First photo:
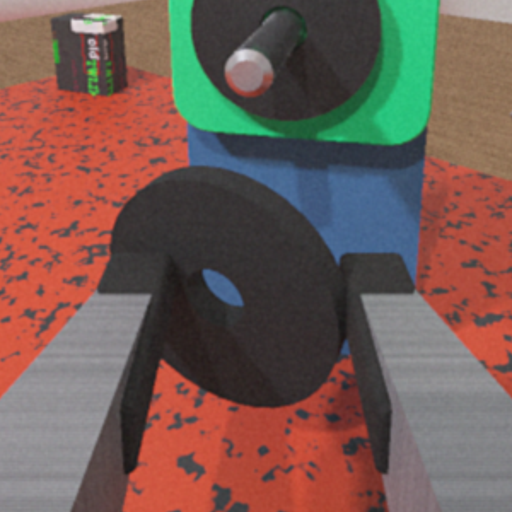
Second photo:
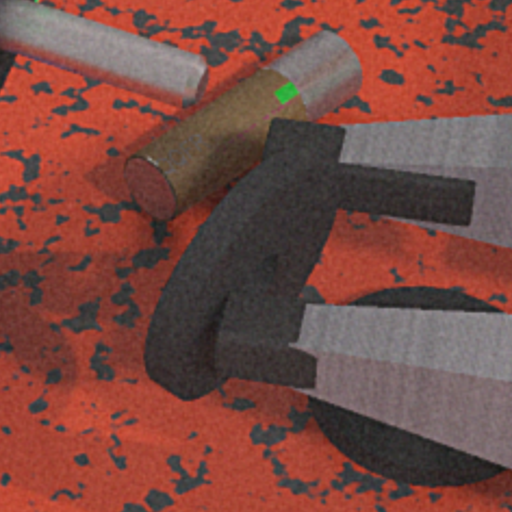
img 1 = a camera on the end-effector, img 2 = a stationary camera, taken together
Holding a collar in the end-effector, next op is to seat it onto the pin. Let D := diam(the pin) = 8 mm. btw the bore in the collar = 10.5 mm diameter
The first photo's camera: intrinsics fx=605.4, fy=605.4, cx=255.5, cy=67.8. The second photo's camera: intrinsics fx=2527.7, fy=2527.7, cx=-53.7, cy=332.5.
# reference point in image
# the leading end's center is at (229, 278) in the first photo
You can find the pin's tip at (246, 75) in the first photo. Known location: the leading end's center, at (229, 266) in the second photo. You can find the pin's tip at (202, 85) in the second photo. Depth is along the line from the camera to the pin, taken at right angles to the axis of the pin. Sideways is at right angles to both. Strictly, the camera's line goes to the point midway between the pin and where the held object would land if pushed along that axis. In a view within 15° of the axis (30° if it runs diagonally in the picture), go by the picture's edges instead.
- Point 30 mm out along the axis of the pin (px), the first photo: (188, 150)
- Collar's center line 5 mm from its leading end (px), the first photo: (214, 297)
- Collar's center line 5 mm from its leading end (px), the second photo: (255, 283)
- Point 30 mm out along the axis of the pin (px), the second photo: (403, 151)
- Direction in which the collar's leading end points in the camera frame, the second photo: [-0.75, -0.53, 0.39]
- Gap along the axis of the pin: 7 mm
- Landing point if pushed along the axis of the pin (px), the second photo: (185, 251)
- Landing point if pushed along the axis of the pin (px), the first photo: (239, 254)
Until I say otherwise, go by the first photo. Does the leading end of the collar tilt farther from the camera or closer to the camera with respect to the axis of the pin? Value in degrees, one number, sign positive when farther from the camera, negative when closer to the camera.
-10
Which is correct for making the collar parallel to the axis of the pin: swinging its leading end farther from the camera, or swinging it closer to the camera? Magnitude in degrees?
10 degrees farther
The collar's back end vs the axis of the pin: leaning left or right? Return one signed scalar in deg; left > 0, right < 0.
11
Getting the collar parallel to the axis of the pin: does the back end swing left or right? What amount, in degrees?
11 degrees right
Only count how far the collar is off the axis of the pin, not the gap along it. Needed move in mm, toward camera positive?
30 mm
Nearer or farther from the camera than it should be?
farther
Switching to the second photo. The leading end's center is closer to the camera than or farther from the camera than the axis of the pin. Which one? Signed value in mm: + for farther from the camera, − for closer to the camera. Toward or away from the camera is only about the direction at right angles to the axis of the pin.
23
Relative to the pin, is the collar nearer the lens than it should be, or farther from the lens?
Farther
